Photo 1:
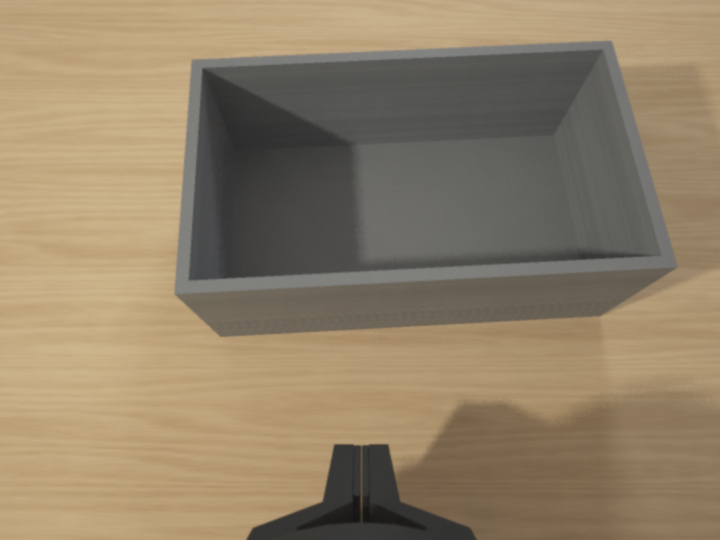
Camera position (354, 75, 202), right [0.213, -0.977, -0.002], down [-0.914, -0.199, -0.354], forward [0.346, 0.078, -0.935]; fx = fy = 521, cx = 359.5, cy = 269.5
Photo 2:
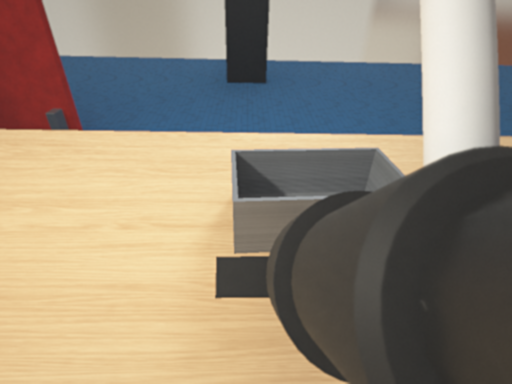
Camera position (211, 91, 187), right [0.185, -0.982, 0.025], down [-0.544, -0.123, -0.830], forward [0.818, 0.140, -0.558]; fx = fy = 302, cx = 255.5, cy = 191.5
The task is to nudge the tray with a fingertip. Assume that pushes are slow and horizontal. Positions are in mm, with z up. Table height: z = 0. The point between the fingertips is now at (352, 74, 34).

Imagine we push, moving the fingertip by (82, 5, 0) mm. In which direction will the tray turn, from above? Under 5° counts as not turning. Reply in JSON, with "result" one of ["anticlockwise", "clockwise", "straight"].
{"result": "straight"}

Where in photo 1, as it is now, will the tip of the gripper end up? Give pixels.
(396, 226)

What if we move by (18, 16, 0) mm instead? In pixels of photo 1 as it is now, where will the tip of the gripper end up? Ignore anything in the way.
(323, 401)
